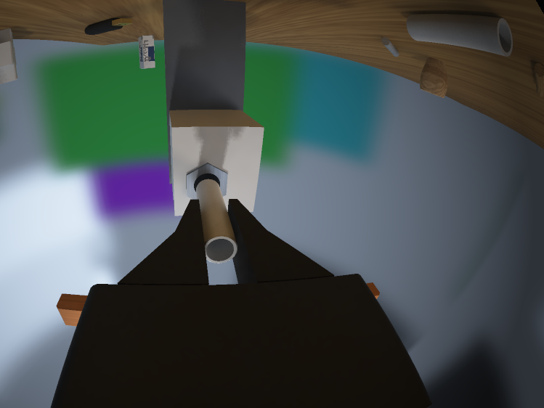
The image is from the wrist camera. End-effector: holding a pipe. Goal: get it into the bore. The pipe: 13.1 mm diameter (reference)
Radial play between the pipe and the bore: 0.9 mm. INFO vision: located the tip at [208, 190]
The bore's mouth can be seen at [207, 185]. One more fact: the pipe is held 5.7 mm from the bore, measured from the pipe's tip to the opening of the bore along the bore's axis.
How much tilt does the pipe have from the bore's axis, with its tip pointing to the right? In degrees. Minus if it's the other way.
+2
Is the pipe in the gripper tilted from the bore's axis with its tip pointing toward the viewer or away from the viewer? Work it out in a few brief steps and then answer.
If it were straight, the pipe would be seen about 30° from end-on
It's seen about 25° from end-on
Its rear end leans 30 - 25 = 5° toward the viewer, so its tip points away from the viewer
Final answer: away
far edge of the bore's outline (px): [210, 196]
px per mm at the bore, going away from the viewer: 1.6
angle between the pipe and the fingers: 0°
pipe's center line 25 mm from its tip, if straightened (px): [216, 216]
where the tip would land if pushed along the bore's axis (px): [206, 185]
